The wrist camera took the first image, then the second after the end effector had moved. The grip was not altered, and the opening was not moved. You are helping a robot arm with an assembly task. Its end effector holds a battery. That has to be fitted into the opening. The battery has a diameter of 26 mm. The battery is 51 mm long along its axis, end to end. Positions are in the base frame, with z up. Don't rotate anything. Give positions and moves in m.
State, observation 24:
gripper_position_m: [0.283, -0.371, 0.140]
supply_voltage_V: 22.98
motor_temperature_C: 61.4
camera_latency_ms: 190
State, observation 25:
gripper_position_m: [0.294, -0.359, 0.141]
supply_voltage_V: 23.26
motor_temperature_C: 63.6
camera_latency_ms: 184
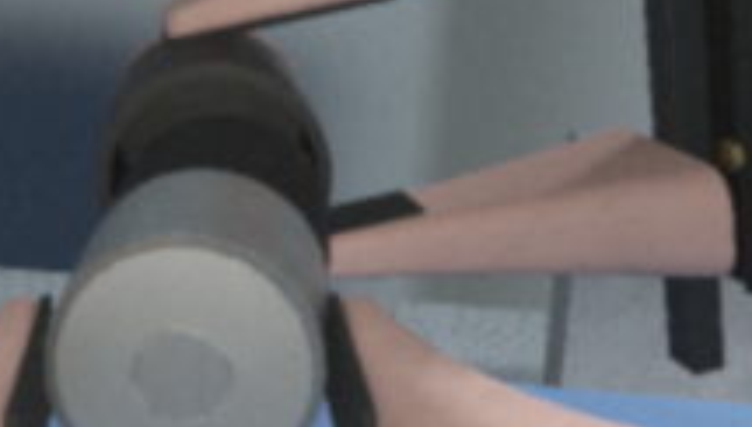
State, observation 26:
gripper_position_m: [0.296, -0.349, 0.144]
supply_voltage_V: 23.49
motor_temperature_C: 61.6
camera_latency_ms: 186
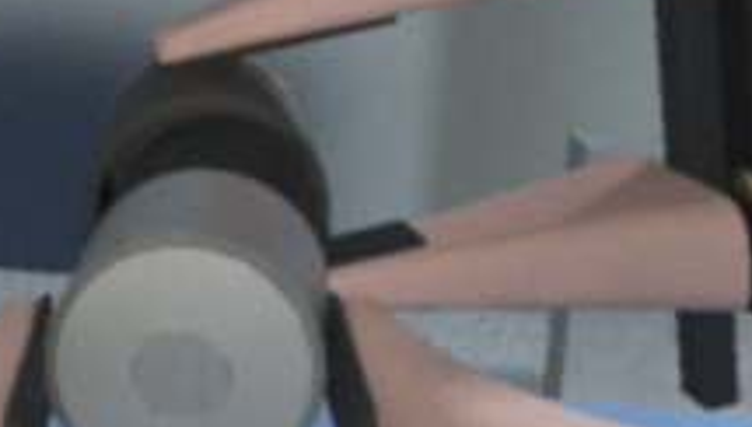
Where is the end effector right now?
[0.296, -0.349, 0.144]
